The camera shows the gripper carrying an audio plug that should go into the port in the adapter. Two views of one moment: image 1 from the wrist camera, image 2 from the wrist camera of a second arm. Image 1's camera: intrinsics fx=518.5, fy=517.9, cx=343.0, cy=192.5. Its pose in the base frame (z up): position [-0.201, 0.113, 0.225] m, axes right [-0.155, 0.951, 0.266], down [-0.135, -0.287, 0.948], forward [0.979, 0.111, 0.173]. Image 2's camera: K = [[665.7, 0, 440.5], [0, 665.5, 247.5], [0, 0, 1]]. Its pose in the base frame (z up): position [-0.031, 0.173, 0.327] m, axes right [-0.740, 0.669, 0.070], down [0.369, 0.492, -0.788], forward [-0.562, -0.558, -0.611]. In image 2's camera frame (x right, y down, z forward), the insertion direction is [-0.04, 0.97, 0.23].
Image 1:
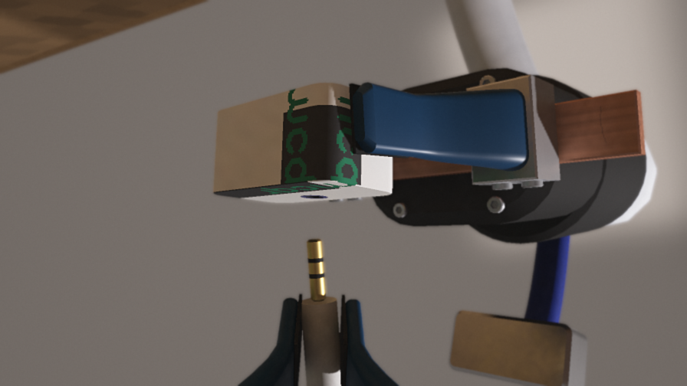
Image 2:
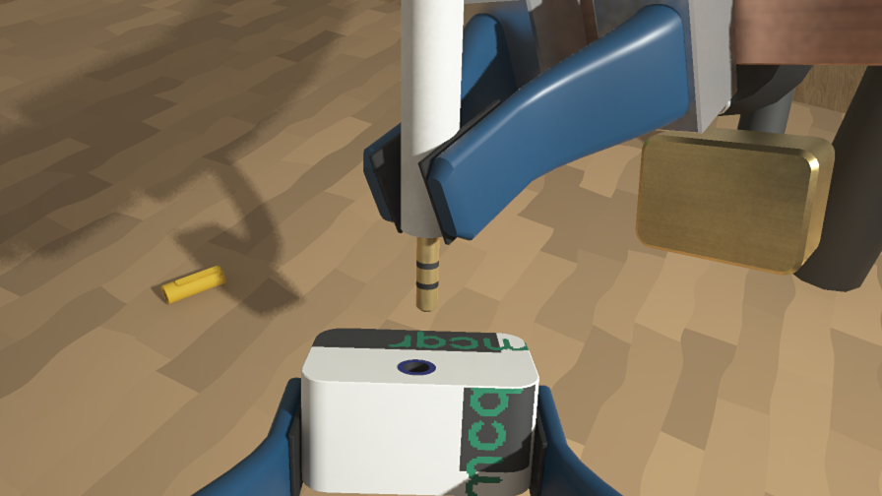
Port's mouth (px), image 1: x=314, y=196
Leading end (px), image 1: x=313, y=239
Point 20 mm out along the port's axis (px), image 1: x=311, y=284
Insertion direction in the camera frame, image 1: [0.02, -0.99, 0.13]
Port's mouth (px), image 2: x=416, y=367
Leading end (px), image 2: x=426, y=308
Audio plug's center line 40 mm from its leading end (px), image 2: x=431, y=51
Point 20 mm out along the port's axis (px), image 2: x=420, y=248
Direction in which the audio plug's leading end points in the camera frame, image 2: [-0.02, 0.92, 0.40]
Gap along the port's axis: 9.8 mm
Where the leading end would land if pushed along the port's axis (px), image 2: x=424, y=365
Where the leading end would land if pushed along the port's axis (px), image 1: x=315, y=196
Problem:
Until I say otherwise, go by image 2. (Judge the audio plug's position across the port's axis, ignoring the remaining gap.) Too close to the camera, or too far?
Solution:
Too far.
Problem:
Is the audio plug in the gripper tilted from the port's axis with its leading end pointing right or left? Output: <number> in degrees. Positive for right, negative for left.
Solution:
1
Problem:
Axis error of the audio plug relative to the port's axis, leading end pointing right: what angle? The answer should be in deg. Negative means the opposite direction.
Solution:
1
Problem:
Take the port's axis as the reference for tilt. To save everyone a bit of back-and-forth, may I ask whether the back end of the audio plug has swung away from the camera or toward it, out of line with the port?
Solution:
Toward
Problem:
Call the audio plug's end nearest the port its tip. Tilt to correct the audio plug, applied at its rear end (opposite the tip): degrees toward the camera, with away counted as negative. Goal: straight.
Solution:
-10°
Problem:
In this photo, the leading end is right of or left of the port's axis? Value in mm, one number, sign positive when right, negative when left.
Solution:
1.3
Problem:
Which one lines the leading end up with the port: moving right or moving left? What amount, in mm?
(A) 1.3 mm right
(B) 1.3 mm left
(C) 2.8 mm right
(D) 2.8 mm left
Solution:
B
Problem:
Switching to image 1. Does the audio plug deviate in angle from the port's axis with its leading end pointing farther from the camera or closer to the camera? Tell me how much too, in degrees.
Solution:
Closer, 8°
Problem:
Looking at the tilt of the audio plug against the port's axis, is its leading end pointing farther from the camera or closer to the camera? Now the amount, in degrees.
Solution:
Closer, 8°
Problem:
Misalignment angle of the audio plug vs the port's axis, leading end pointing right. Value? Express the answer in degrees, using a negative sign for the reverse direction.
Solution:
-6
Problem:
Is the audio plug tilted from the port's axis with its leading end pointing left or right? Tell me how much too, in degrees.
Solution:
Left, 6°
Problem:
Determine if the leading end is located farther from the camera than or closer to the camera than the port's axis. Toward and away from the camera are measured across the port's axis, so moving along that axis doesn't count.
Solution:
Closer
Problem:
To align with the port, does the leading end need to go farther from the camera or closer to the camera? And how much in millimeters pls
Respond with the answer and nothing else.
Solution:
Farther, 1.6 mm
